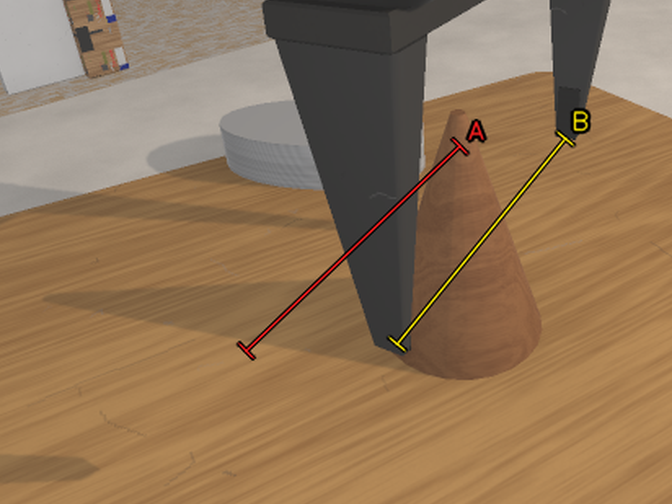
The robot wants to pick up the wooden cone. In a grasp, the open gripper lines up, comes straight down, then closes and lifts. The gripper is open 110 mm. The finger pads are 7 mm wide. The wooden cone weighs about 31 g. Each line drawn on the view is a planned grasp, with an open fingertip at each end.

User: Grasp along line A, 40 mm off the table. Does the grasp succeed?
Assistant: No
